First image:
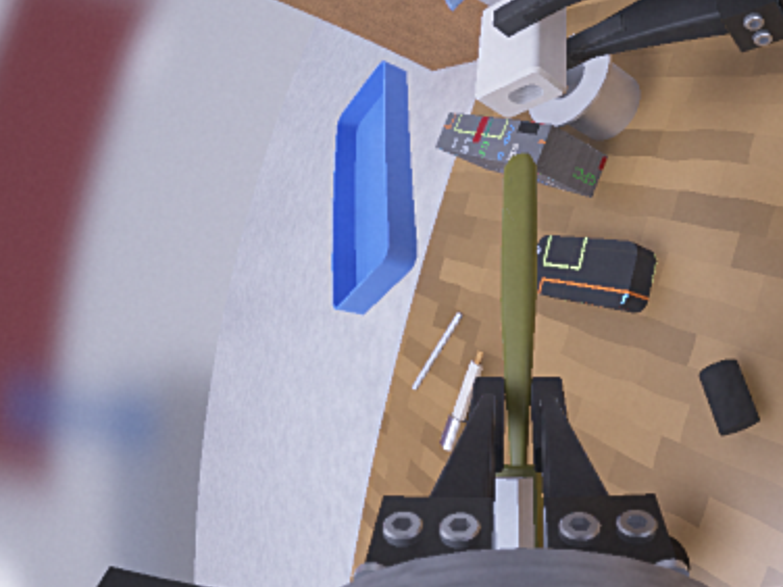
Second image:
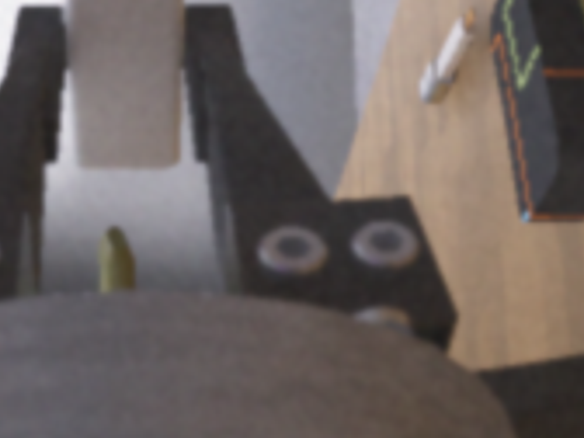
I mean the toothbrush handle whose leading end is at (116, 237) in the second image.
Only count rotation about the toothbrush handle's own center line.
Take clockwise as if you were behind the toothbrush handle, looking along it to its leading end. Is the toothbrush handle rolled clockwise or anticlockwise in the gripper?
Anticlockwise
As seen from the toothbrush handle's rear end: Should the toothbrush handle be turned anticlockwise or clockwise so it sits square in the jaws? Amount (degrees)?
Clockwise, 24 degrees
